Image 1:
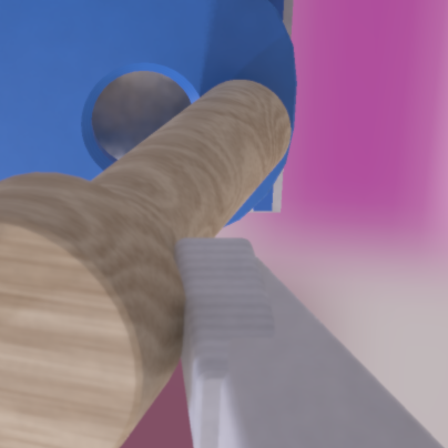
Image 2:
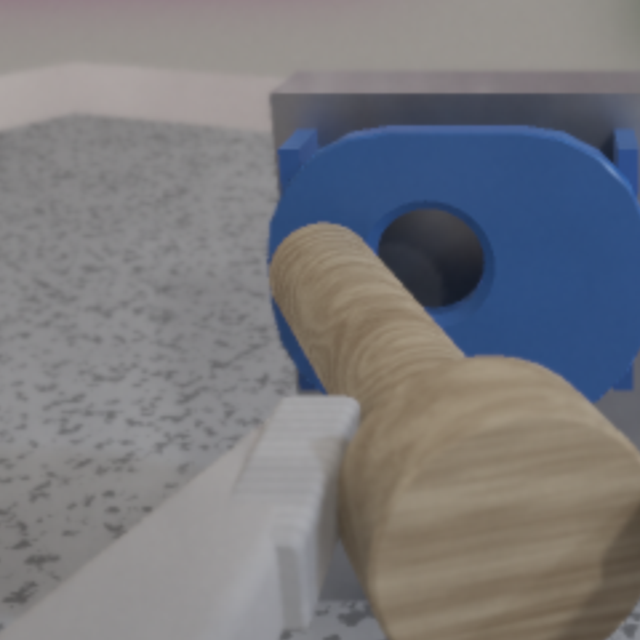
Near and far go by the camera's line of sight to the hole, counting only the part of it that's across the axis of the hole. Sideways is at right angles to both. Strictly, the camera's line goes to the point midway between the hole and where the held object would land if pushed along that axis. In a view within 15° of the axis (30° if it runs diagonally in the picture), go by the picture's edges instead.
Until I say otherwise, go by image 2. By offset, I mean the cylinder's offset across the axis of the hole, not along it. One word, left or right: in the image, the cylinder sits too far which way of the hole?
left
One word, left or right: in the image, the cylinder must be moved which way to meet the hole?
right
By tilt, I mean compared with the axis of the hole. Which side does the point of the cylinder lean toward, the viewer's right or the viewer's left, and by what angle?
The viewer's left, 19°
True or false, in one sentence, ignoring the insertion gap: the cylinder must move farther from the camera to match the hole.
False, it must not move farther from the camera.
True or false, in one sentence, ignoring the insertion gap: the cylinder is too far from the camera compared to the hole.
True, it is too far from the camera.
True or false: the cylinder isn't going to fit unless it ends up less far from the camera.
True
